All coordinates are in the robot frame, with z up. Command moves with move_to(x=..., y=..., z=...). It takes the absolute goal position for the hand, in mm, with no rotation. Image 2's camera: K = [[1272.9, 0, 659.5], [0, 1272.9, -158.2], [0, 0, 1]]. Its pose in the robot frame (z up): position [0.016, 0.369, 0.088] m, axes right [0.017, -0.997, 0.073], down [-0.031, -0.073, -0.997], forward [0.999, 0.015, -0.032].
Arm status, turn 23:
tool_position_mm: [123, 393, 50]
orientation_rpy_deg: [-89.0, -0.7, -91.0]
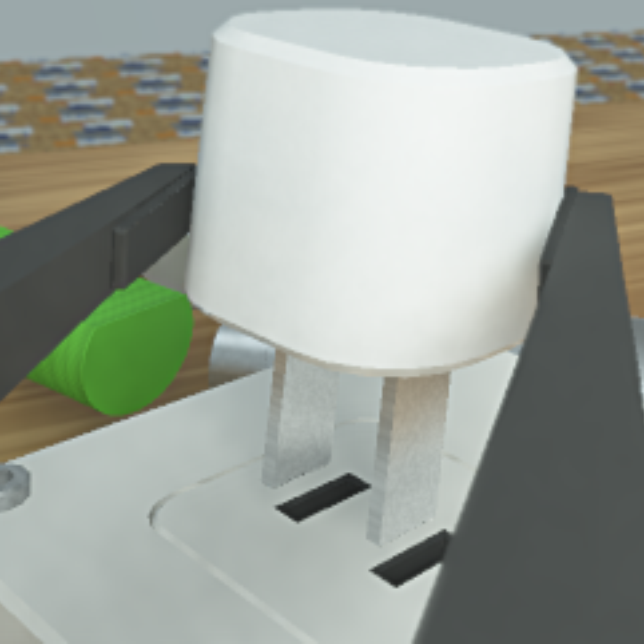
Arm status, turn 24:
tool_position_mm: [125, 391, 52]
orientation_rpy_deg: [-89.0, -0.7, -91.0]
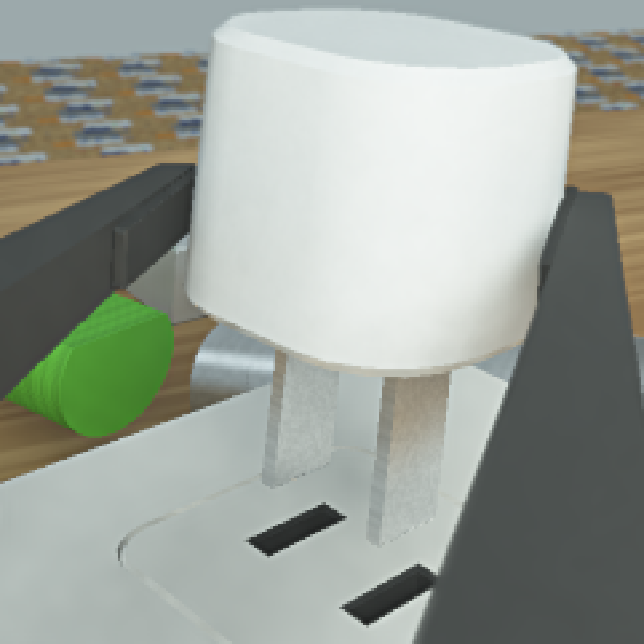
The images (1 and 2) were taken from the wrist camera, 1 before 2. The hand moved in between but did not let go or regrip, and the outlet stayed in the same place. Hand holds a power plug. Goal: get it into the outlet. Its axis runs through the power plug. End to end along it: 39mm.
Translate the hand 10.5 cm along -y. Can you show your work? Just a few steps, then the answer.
Now at [125, 391, 52]
Move by [0, -105, 0]
x: 125 + 0 = 125
y: 391 - 105 = 286
z: 52 + 0 = 52
Answer: move_to(x=125, y=286, z=52)

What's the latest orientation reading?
[-89.0, -0.7, -91.0]

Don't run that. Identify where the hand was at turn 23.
[123, 393, 50]
